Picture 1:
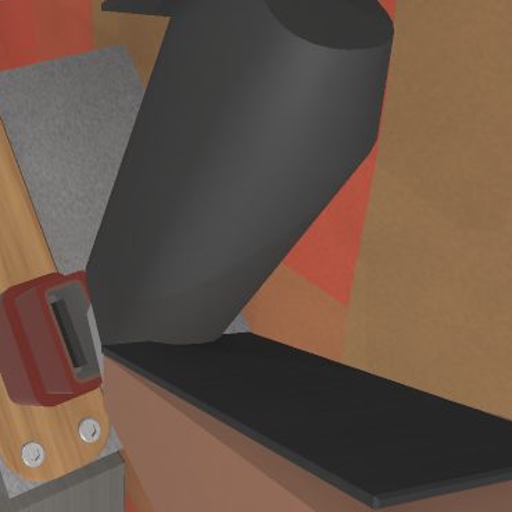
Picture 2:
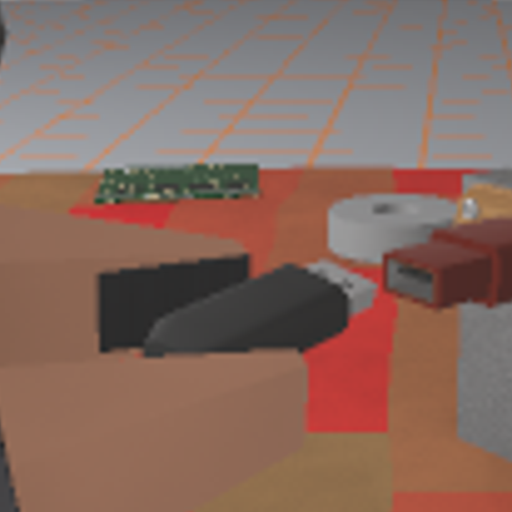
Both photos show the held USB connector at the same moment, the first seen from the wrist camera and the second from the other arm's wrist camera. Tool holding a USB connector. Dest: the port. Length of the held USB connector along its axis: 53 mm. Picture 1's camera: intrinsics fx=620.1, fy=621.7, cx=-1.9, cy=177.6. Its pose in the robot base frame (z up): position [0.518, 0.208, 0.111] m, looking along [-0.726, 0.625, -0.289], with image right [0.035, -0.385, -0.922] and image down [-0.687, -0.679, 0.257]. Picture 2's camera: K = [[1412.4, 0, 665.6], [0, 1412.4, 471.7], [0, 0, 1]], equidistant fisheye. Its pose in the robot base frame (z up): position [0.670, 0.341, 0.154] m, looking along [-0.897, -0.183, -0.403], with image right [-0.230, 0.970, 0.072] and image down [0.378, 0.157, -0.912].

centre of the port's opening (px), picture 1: (78, 329)
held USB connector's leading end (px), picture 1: (114, 356)
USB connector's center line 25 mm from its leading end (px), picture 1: (171, 248)
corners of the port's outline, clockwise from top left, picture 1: (46, 292), (78, 281), (111, 367), (78, 380)
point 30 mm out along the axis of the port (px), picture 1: (177, 301)
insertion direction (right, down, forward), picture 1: [-0.20, 0.32, 0.93]
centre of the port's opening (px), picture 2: (410, 280)
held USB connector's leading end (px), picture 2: (347, 282)
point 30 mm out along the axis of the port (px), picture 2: (278, 313)
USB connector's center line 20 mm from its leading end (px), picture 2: (287, 310)
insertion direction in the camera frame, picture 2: [0.63, -0.27, 0.72]
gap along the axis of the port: 11.5 mm
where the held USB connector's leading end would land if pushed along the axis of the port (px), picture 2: (396, 271)
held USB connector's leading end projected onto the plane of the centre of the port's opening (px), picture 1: (83, 360)
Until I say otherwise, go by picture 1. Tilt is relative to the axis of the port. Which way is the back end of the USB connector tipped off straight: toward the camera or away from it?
The back end is tipped toward the camera.
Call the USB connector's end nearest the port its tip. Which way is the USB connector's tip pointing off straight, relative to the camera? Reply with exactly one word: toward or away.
away
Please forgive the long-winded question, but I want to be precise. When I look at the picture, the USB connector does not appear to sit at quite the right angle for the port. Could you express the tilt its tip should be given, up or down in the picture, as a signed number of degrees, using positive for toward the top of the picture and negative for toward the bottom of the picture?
+20.4°
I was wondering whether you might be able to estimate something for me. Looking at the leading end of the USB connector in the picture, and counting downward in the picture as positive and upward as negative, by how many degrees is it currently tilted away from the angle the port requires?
+20.4°
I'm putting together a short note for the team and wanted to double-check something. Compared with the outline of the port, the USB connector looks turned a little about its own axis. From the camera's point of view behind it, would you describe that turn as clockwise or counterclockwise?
Clockwise
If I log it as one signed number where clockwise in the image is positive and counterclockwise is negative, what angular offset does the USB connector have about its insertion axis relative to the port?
14.8°
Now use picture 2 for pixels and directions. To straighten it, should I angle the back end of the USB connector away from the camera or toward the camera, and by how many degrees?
Away from the camera, 19.7 degrees
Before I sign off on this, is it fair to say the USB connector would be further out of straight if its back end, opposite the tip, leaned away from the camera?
No
